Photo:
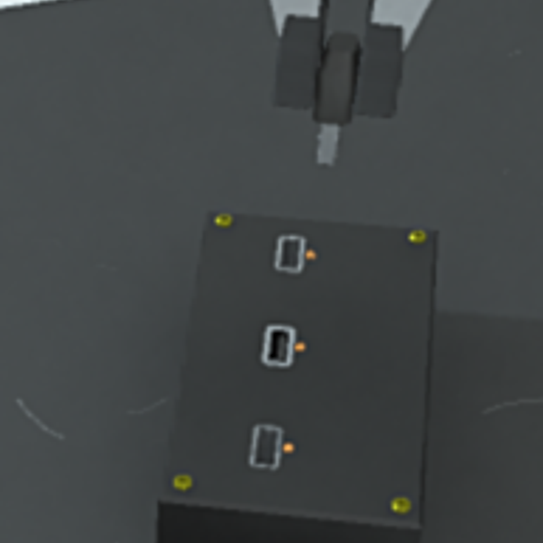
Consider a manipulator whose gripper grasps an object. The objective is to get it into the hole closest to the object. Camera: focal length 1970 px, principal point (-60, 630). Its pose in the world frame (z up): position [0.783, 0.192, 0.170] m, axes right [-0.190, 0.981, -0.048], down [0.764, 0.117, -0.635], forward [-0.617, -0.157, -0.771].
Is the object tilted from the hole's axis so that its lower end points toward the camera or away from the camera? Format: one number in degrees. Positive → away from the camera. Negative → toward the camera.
-7.1
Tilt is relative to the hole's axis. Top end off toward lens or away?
away
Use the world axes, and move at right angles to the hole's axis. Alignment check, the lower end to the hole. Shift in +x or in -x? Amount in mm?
0.8 mm +x
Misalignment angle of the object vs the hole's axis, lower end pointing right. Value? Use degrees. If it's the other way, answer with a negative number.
-0.8
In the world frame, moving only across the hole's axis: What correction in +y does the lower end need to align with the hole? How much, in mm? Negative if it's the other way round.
-6.6
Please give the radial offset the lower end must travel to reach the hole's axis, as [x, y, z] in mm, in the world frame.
[0.8, -6.6, 0.0]
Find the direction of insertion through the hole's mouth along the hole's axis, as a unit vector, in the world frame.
[0.00, 0.00, -1.00]
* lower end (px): (327, 152)
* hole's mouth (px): (290, 253)
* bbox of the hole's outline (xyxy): [278, 237, 301, 269]
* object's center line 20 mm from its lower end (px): (337, 82)
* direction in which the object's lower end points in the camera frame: [0.01, 0.72, 0.69]
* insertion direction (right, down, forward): [0.05, 0.63, 0.77]
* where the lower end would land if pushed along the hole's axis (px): (314, 253)
